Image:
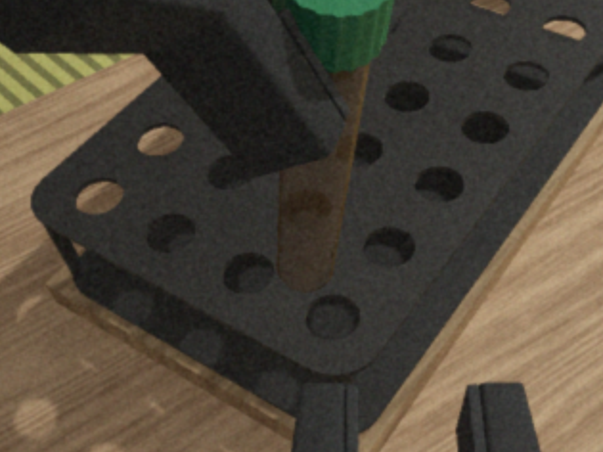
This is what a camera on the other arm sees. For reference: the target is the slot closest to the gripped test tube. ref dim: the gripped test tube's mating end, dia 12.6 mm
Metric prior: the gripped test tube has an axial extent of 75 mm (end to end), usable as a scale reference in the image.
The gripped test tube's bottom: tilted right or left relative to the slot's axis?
Left
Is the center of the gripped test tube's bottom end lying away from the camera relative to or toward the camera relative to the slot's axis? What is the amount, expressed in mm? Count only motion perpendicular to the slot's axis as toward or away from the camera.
5.2 mm toward
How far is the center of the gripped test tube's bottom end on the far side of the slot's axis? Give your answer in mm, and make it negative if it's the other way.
-5.2
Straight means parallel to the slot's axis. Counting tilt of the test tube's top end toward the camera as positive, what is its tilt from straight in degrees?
11°
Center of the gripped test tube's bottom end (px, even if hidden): x=305, y=268
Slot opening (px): x=332, y=316
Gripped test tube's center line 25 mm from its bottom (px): x=311, y=203
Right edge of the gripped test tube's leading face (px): x=330, y=267
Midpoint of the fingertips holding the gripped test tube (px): x=327, y=91
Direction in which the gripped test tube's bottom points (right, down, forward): [-0.10, 0.32, 0.94]
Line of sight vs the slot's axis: 36°
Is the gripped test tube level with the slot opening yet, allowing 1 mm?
No
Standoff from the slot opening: 26.4 mm
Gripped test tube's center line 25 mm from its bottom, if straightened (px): x=293, y=184
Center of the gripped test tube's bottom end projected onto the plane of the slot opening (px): x=314, y=335
